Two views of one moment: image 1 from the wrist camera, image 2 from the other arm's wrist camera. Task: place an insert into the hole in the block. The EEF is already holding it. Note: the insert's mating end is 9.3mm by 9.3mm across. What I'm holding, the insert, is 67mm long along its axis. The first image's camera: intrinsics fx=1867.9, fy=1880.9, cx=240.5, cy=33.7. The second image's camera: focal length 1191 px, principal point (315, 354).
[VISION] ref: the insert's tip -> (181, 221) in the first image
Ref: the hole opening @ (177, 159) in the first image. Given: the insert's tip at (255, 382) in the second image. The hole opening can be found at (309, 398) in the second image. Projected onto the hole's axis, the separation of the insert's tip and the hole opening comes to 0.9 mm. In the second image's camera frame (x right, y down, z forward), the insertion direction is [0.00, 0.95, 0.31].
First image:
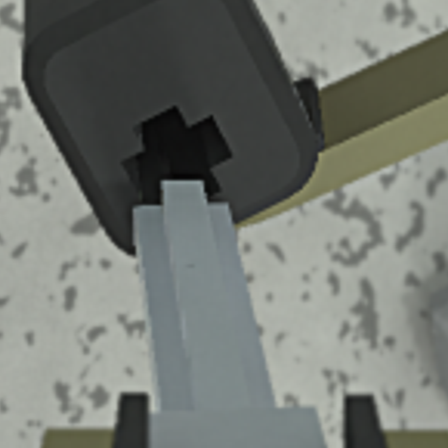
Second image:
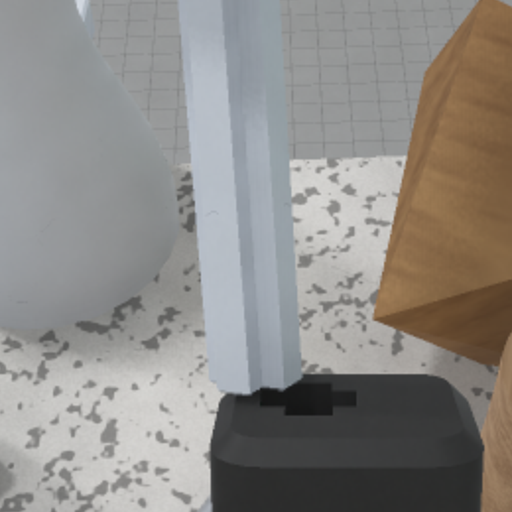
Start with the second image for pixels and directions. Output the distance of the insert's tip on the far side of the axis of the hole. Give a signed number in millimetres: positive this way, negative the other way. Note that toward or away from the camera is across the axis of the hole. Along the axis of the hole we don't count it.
2.7
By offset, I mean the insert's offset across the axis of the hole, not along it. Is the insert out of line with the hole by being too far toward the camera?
No
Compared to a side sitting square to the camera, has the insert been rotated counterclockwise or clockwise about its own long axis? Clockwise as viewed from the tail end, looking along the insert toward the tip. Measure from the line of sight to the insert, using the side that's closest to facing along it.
Clockwise
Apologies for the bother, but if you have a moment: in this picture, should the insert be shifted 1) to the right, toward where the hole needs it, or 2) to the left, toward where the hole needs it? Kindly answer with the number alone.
1
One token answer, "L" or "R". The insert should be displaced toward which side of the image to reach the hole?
R
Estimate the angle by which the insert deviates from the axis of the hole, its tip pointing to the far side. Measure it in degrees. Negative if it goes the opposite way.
-1.4
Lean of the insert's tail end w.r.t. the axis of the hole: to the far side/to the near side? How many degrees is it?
Far side, 1.4°
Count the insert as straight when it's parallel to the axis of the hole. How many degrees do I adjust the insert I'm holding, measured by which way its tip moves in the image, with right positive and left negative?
-3.0°
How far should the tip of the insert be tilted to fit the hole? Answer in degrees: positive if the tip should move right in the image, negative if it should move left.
-3.0°
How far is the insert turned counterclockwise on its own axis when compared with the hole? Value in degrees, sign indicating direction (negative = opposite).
-27.1
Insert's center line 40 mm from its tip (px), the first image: (219, 435)
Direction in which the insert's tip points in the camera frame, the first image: [-0.11, -0.33, 0.94]
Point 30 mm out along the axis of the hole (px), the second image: (308, 111)
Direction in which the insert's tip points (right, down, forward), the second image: [0.05, 0.96, 0.29]
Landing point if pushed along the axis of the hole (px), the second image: (256, 390)
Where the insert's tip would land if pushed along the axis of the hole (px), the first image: (180, 218)
